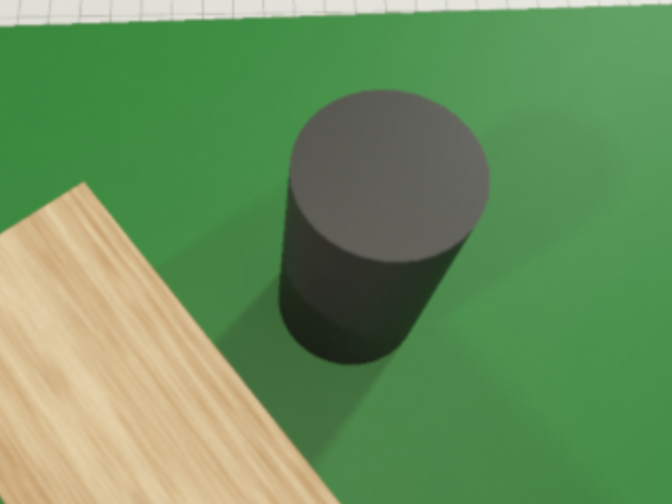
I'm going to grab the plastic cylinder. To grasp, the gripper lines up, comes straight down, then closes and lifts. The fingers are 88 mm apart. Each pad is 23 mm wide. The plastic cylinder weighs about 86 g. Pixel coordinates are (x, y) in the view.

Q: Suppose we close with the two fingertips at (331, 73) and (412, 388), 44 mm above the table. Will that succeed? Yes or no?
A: Yes
